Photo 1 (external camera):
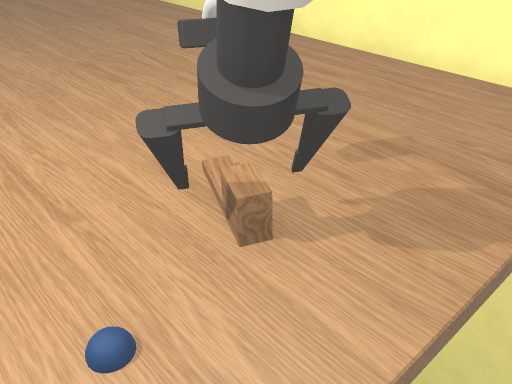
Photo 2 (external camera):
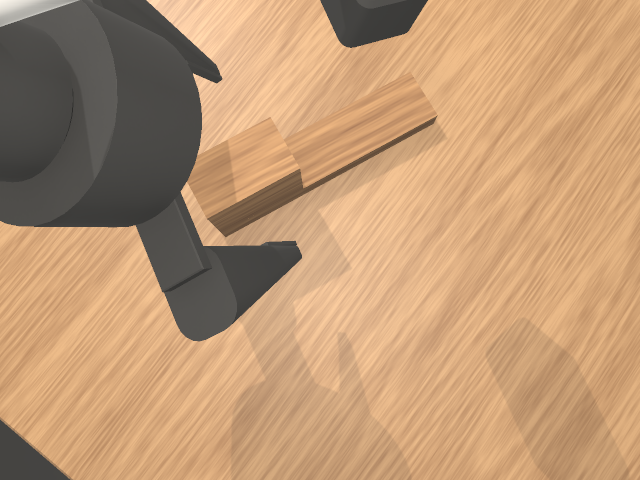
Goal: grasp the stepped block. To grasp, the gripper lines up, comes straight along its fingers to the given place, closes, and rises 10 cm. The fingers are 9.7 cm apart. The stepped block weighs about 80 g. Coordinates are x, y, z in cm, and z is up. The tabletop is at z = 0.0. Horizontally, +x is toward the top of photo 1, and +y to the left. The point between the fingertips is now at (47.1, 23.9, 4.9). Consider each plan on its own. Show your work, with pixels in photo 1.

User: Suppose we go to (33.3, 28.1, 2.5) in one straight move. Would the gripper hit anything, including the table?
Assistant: Path of the gripper's tip: (241, 178) to (178, 311)
Height above the table: 4.9 cm to 2.5 cm
Nothing is in the way.
Answer: No.

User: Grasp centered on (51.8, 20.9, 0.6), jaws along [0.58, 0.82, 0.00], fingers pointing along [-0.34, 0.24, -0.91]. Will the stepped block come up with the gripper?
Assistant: Open fingertips: (236, 176) and (312, 203)
Their height above the table: 0.6 cm
Way in: a finger hits the stepped block at (236, 167).
Answer: No

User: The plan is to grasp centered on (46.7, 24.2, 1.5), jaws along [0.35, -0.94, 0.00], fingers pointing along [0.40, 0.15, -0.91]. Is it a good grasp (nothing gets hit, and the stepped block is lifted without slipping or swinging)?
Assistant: Open fingertips: (190, 222) and (286, 199)
Their height above the table: 1.5 cm
Way in: clear.
The fingers overlap it by 4.3 cm from their tips.
Width at the pads: 3.3 cm
Once gripped, the pads press on it head-on.
Weight: about 80 g
Center of mass: (239, 196)
The pads can hold that.
Answer: Yes.

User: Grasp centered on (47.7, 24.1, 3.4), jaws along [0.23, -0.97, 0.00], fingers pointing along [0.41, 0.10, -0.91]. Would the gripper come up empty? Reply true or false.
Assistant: Open fingertips: (189, 195) and (289, 180)
Their height above the table: 3.4 cm
Way in: clear.
The fingers overlap it by 2.2 cm from their tips.
Width at the pads: 3.2 cm
Once gripped, the pads press on it about 5° from head-on.
Weight: about 80 g
Center of mass: (239, 196)
The pads can hold that.
Answer: false

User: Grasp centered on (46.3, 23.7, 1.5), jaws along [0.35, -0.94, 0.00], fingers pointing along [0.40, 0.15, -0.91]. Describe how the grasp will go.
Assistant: Open fingertips: (195, 225) and (292, 202)
Their height above the table: 1.5 cm
Way in: clear.
The fingers overlap it by 4.4 cm from their tips.
Width at the pads: 3.2 cm
Once gripped, the pads press on it head-on.
Weight: about 80 g
Center of mass: (239, 196)
The pads can hold that.
Answer: It's held firmly, and lifts cleanly.

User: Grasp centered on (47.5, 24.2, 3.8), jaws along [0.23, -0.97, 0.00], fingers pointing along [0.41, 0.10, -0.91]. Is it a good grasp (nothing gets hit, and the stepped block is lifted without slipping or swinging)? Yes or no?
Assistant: Open fingertips: (187, 193) and (288, 178)
Their height above the table: 3.8 cm
Way in: clear.
The fingers overlap it by 1.8 cm from their tips.
Width at the pads: 3.2 cm
Once gripped, the pads press on it about 5° from head-on.
Weight: about 80 g
Center of mass: (239, 196)
The pads can hold that.
Answer: Yes

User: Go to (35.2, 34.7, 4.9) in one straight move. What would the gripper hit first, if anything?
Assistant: Path of the gripper's tip: (241, 178) to (86, 270)
Height above the table: 4.9 cm to 4.9 cm
After 3.6 cm, a finger hits the stepped block at (267, 185).
Answer: The stepped block

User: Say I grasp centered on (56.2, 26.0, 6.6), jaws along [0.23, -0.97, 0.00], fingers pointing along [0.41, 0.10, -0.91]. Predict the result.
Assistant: Open fingertips: (177, 126) and (267, 115)
Their height above the table: 6.6 cm
Way in: clear.
Between the pads: nothing. They close 7.1 cm to the side of it.
Answer: The fingers miss it, and close on air.
